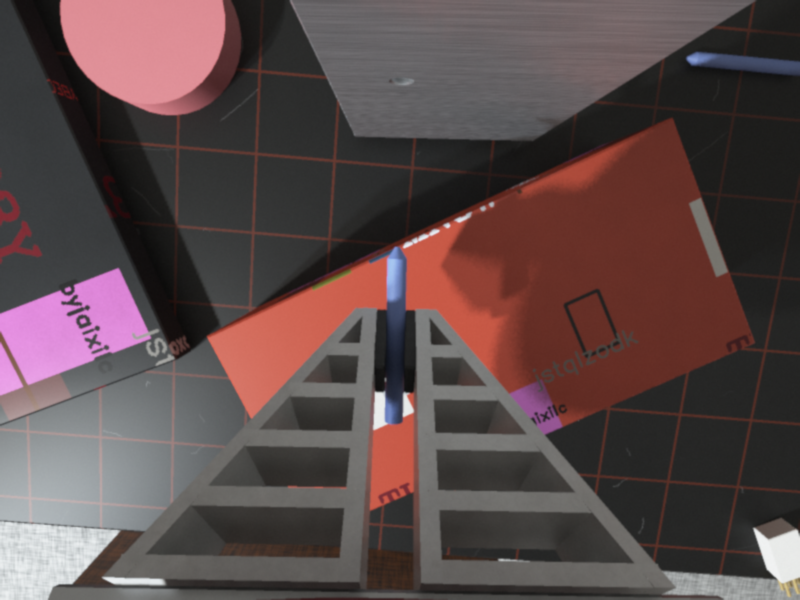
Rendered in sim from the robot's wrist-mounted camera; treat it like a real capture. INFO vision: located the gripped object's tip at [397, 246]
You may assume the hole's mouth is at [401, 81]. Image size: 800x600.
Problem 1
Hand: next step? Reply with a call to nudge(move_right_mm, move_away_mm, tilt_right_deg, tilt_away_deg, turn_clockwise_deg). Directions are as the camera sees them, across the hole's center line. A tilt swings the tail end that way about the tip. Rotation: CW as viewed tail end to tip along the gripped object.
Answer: nudge(0.1, 0.0, 0, 0, 0)
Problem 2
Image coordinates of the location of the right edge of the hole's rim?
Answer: [412, 81]
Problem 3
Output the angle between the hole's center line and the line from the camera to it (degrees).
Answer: 75
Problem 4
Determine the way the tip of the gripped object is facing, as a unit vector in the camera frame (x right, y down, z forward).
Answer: [0.02, -0.99, -0.15]
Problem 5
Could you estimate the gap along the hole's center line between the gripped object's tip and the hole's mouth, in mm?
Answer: 33.8
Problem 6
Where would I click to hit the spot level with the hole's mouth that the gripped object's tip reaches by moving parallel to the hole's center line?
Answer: [401, 81]
